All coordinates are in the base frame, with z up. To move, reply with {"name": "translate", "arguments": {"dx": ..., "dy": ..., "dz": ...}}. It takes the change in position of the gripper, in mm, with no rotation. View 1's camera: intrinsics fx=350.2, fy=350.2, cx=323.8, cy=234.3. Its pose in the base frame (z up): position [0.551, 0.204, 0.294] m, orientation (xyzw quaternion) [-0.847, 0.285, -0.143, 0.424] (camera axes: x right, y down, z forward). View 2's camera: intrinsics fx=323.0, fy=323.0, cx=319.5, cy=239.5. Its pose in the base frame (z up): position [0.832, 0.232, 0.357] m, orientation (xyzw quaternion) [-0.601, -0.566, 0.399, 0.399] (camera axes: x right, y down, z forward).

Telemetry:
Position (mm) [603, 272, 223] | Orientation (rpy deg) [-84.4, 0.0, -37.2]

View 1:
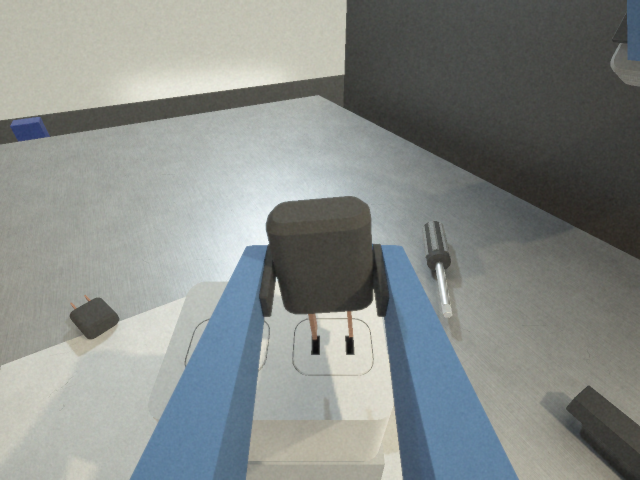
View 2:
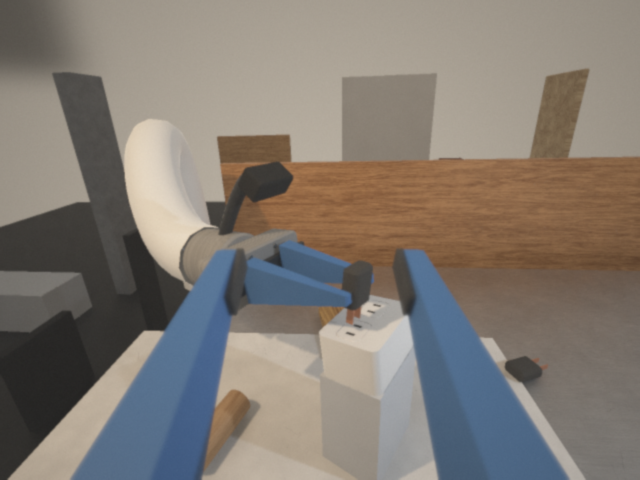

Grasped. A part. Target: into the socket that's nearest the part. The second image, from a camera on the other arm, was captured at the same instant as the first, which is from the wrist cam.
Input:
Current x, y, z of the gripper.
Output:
[603, 272, 223]
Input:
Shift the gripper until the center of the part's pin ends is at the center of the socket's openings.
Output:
{"name": "translate", "arguments": {"dx": 1, "dy": 1, "dz": -9}}
